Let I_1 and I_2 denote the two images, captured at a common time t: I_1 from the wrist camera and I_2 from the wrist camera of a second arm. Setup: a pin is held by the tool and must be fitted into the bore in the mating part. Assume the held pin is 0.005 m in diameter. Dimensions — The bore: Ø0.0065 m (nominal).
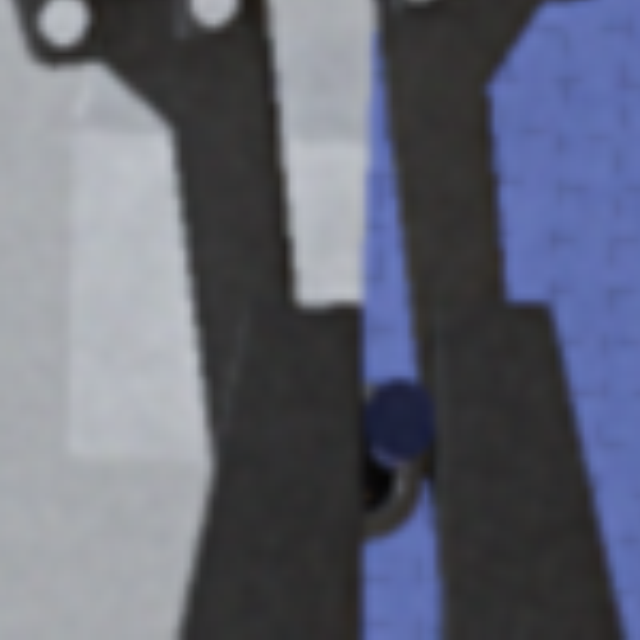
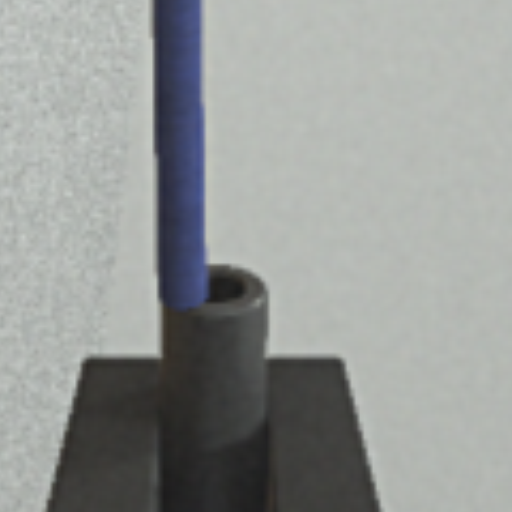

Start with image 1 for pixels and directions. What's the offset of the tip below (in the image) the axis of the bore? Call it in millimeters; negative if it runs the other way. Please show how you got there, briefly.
Tip at (396, 434), bore at (365, 471)
Gap along the axis ≈ 0.4 mm
Pushed straight in, it lands at (396, 433)
Its miss has a component of 37.2 px up in the image
Scale that way ≈ 12.74 px/mm
Offset = 37.2 / 12.74 = 2.9 mm
Answer: -2.9
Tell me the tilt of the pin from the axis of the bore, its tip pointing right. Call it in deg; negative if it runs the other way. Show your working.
Tip at (396, 434)
50 mm back along its center line: (399, 421)
If it were straight, that would be at (397, 498)
The difference has a component of 2.7 px right
At about 14.0 px/mm, that's 2.7 / 14.0 = 0.2 mm
Its back end leans asin(0.2 / 50) = 0° that way
Answer: 0
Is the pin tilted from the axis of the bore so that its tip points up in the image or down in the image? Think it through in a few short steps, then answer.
Tip at (396, 434)
50 mm back along its center line: (399, 421)
If it were straight, that would be at (397, 498)
The difference has a component of 76.5 px up in the image
At about 16.07 px/mm, that's 76.5 / 16.07 = 4.8 mm
Its back end leans asin(4.8 / 50) = 6° that way, so its tip points down in the image
Answer: down
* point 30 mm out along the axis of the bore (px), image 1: (360, 511)
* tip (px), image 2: (181, 294)
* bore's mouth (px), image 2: (213, 286)
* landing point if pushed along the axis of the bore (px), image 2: (181, 298)
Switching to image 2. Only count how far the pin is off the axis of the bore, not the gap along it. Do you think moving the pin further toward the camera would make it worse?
Yes
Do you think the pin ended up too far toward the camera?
Yes
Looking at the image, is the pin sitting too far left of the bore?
Yes
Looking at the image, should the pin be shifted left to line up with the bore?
No
